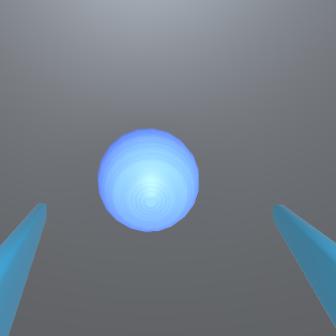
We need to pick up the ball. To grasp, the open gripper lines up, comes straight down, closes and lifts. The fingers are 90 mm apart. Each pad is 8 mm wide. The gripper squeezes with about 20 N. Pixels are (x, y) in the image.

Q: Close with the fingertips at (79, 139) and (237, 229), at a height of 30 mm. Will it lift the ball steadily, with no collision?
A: Yes.
